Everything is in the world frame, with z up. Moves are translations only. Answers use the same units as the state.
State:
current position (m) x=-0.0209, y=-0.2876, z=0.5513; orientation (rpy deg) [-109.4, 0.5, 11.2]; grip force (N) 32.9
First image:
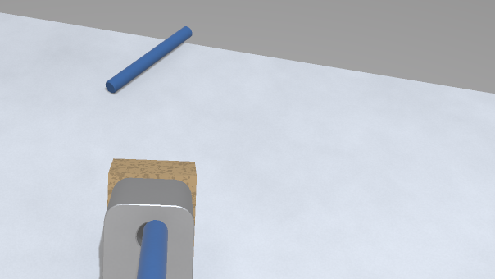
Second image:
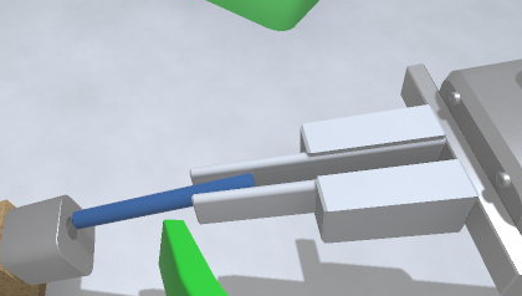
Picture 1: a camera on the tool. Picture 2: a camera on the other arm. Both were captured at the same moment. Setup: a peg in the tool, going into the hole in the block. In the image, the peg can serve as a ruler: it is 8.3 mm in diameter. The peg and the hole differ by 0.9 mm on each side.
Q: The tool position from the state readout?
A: x=-0.0209, y=-0.2876, z=0.5513

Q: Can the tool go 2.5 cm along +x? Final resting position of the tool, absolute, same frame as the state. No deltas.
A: x=0.0041, y=-0.2876, z=0.5513
